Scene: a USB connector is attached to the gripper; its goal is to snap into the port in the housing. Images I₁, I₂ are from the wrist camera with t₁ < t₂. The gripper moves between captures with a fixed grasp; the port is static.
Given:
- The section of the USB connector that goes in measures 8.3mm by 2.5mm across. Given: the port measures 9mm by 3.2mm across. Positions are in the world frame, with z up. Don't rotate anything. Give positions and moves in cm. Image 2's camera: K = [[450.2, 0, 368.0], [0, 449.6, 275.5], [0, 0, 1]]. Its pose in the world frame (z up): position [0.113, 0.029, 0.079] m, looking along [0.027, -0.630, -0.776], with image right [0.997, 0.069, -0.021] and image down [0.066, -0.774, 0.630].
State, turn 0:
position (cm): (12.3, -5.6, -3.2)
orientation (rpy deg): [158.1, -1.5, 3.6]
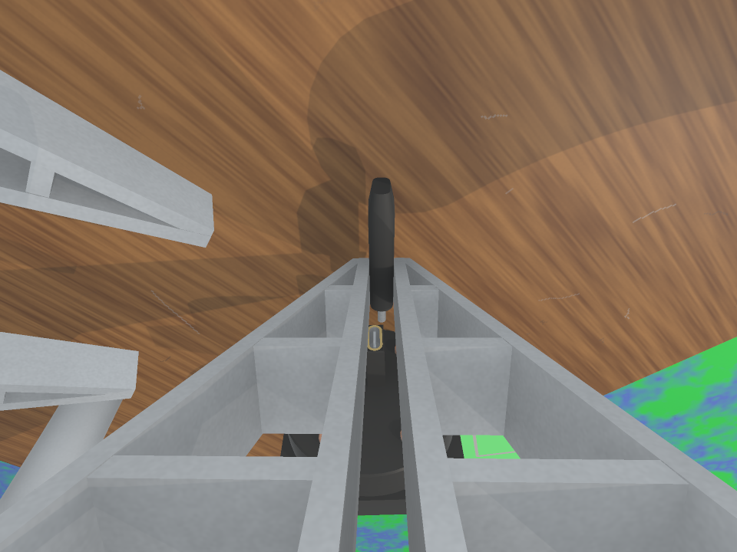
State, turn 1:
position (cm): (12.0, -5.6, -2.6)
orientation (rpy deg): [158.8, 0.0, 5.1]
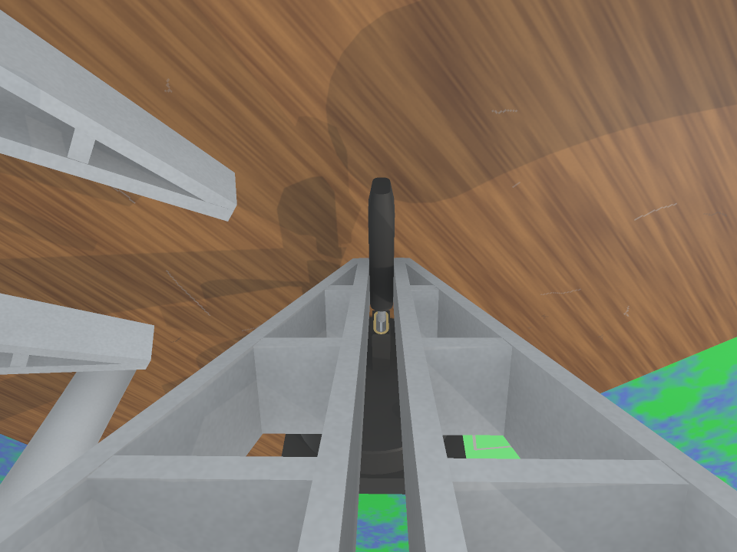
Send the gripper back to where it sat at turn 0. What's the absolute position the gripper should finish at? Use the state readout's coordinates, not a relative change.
(12.3, -5.6, -3.2)
